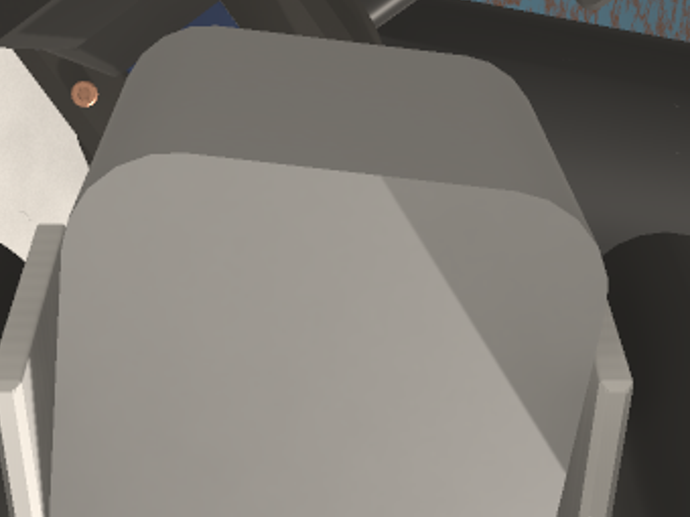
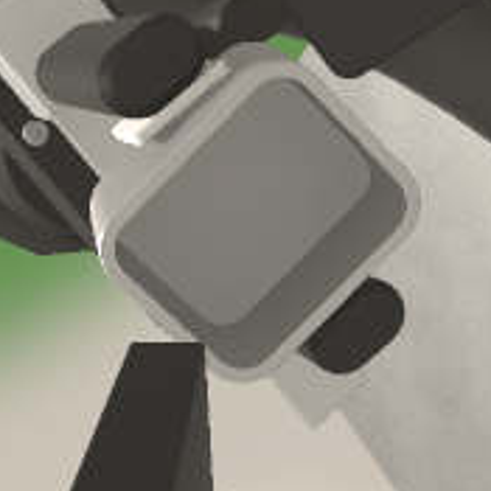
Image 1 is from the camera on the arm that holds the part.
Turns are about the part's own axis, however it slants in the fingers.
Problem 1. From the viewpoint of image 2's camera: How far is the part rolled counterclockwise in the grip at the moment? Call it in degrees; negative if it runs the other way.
7
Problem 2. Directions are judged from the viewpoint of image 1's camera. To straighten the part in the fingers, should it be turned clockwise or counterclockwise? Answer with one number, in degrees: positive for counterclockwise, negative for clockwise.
7
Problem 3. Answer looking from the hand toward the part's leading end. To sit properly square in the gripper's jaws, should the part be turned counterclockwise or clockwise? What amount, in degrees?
counterclockwise, 7°
